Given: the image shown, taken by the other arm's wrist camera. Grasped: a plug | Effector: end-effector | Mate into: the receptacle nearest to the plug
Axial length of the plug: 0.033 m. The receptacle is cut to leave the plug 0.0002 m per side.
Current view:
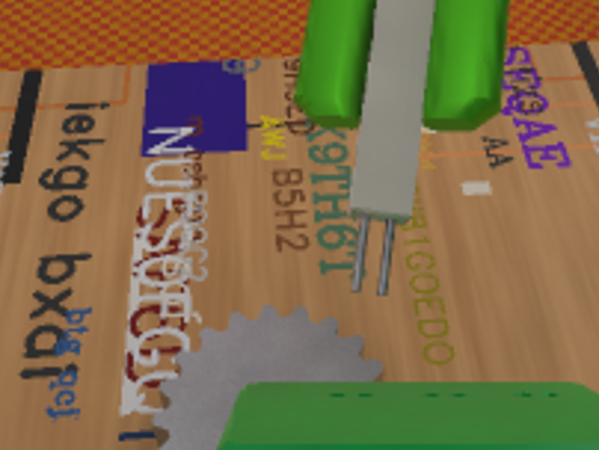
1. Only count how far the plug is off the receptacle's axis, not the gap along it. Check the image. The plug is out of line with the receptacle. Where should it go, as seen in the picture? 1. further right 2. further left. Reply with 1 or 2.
2

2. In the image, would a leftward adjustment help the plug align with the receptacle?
Yes

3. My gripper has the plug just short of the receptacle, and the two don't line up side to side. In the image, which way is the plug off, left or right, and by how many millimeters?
Right, 2 mm

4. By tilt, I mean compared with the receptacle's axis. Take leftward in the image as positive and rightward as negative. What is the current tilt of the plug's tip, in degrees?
7.4°

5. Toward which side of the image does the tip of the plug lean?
Left

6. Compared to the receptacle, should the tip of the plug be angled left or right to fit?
Right.

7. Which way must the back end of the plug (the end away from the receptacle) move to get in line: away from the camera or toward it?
Toward it
